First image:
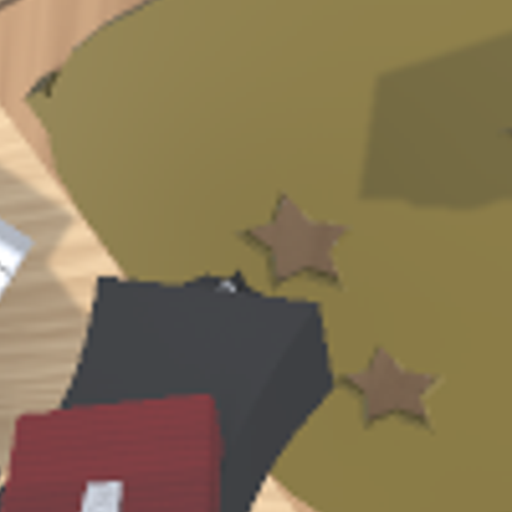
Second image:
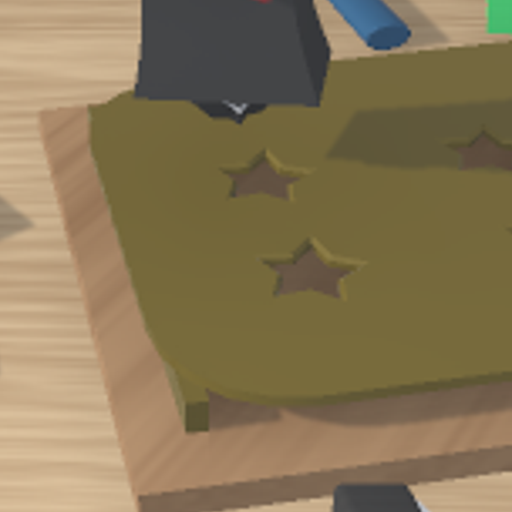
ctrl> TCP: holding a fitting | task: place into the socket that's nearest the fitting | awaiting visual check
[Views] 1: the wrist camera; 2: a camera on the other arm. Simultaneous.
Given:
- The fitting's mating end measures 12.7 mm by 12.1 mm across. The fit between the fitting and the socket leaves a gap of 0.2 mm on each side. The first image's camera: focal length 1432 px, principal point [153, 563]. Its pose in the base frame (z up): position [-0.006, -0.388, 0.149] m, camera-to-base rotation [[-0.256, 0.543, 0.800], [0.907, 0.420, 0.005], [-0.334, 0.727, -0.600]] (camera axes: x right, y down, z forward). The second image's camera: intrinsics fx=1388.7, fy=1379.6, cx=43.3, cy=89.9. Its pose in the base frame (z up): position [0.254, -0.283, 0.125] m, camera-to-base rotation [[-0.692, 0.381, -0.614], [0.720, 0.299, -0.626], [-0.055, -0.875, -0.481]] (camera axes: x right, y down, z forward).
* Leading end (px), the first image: [235, 291]
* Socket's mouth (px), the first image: [296, 247]
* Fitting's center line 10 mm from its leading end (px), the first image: [205, 354]
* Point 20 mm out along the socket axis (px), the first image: [248, 353]
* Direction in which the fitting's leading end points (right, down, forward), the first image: [0.37, -0.80, 0.48]
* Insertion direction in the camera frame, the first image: [0.33, -0.73, 0.60]
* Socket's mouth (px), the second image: [263, 176]
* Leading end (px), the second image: [236, 110]
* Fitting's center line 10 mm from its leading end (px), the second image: [230, 55]
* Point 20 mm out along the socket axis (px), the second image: [266, 59]
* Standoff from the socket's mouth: 10.5 mm
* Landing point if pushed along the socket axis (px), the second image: [235, 169]
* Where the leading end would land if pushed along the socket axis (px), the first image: [261, 239]

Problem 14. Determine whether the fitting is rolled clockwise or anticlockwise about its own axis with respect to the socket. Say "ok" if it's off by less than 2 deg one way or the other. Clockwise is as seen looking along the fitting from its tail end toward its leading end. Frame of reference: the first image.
Clockwise

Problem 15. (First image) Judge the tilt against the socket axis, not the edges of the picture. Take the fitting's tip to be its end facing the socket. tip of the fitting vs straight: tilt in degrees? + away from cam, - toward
-8°

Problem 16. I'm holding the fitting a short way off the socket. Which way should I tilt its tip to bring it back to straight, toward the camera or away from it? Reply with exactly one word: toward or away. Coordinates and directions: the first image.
away

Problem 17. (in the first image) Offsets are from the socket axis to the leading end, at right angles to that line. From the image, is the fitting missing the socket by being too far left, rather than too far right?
Yes

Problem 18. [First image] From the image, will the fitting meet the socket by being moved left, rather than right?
No

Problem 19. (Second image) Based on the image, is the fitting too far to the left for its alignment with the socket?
Yes
